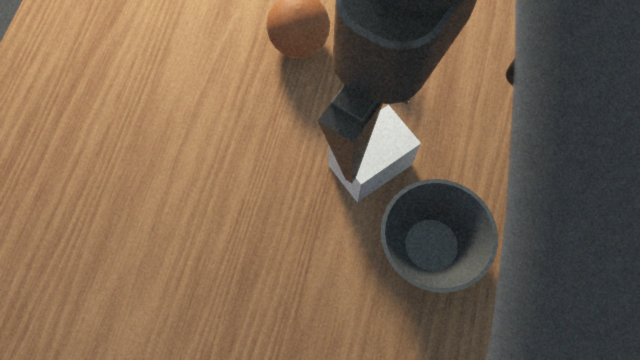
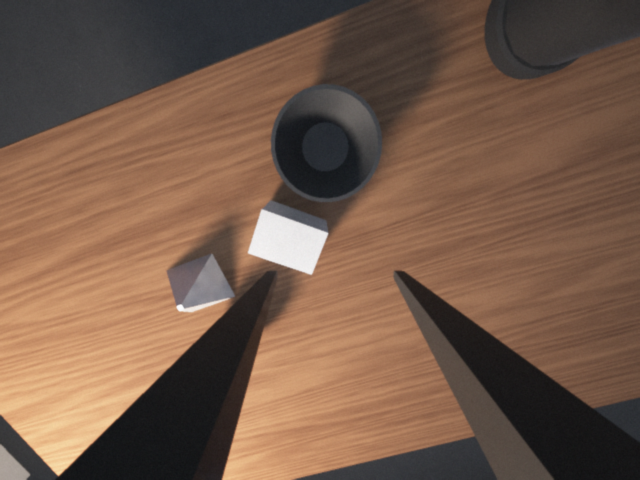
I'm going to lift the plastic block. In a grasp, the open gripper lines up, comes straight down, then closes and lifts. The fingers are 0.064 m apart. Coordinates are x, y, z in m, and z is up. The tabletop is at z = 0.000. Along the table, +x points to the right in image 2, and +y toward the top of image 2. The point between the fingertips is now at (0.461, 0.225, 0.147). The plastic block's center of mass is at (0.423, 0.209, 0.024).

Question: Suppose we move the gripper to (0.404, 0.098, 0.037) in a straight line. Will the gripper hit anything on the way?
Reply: Yes
